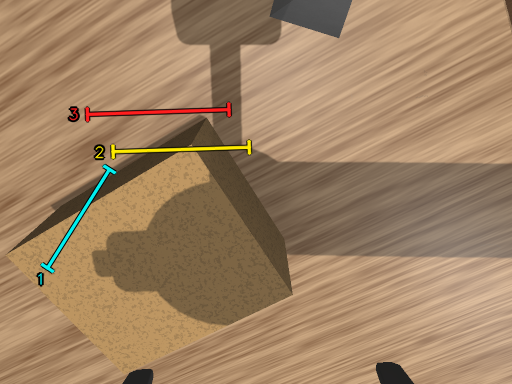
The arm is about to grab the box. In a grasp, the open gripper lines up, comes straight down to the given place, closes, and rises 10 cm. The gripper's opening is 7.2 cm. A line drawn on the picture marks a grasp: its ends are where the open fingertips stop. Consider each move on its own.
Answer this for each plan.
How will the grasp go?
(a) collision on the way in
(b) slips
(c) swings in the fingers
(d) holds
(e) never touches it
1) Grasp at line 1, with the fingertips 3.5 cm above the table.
b
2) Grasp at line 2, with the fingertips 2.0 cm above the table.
b
